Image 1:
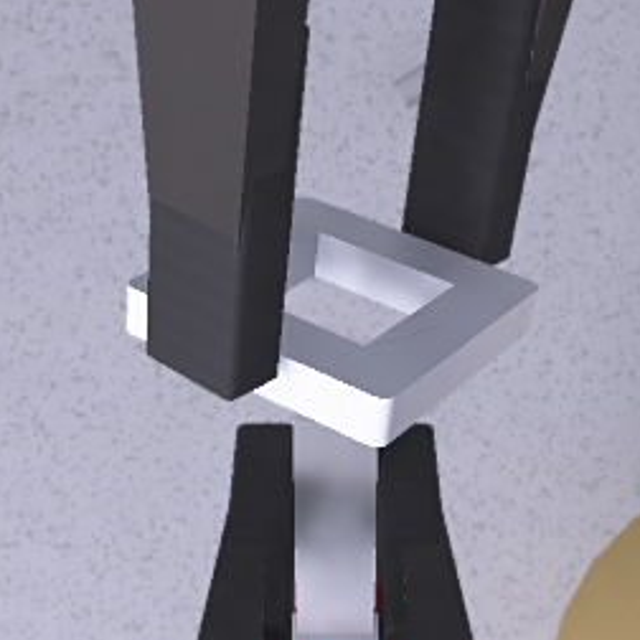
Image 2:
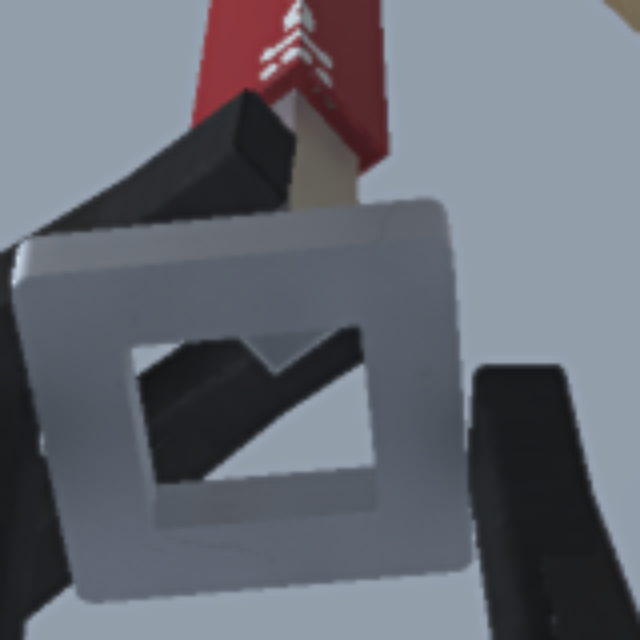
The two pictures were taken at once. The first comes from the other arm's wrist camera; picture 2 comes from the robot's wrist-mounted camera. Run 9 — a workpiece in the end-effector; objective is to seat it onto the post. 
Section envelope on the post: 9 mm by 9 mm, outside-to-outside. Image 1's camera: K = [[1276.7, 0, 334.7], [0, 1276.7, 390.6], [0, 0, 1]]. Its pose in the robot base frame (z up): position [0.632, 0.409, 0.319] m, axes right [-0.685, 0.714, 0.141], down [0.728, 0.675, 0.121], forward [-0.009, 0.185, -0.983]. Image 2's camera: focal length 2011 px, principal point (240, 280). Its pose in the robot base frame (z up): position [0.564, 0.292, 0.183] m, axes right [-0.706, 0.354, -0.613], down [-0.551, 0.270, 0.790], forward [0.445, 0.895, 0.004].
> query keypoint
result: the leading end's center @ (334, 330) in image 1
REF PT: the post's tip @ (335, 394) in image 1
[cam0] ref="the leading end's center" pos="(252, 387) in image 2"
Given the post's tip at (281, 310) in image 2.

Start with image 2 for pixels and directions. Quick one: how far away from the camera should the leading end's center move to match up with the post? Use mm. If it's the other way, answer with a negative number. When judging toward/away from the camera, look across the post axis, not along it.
-2
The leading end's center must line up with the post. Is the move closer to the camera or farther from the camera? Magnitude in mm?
Closer, 2 mm
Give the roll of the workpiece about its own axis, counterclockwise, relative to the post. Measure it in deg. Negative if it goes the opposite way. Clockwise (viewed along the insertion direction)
-34.2
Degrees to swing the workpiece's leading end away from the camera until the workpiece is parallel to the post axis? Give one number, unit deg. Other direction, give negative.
+5.5
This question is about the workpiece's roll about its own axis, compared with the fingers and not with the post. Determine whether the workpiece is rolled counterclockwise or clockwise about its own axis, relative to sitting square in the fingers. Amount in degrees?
Counterclockwise, 5.7°
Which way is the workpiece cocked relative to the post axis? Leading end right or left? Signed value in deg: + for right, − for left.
-2.8
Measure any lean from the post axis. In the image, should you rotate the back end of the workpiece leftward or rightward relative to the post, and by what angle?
Leftward, 2.8°
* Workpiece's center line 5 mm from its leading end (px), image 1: (339, 287)
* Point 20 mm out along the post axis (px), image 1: (335, 223)
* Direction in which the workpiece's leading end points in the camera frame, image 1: [-0.10, 0.84, 0.53]
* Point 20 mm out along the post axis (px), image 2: (274, 449)
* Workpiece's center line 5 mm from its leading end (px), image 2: (253, 428)
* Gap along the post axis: 9 mm
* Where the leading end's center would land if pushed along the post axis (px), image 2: (257, 327)
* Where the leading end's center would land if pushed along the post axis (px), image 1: (334, 406)
